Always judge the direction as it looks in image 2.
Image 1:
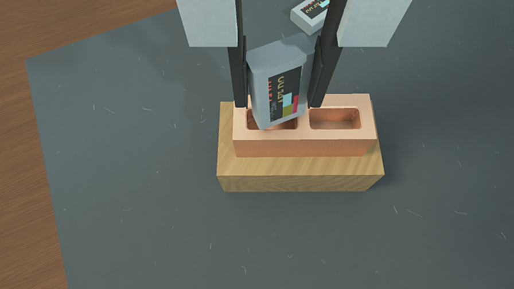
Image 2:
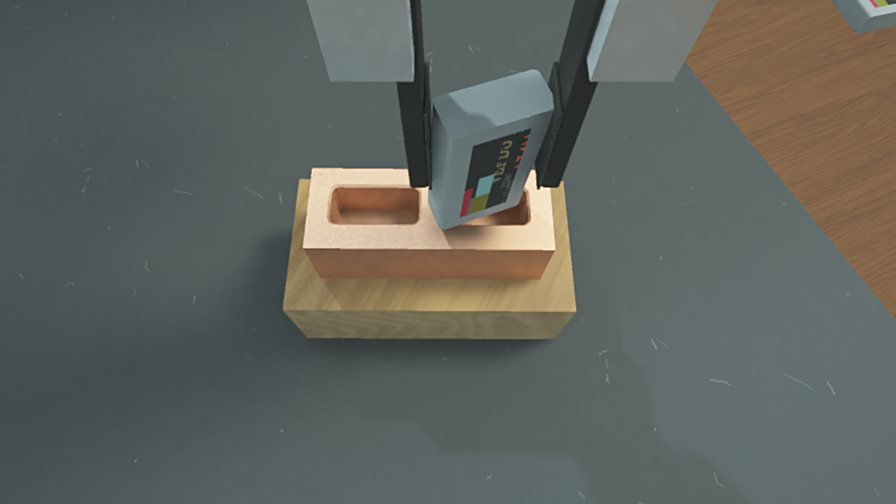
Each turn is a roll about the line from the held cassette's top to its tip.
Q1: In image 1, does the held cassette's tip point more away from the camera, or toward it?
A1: Away

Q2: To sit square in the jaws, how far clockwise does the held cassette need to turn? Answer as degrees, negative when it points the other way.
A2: 22
